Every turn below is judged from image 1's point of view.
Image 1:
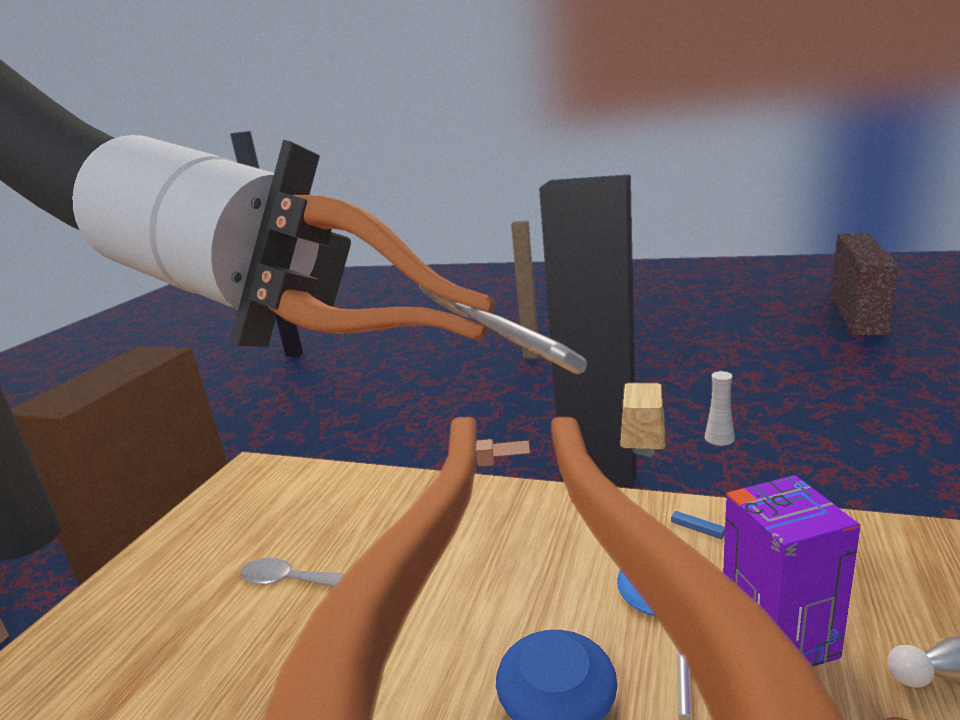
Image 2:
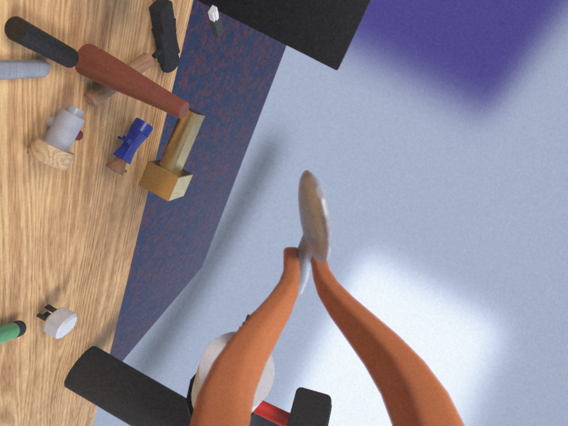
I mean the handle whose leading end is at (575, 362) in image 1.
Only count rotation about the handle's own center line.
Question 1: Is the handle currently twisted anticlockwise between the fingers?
No
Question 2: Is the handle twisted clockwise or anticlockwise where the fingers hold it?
Clockwise
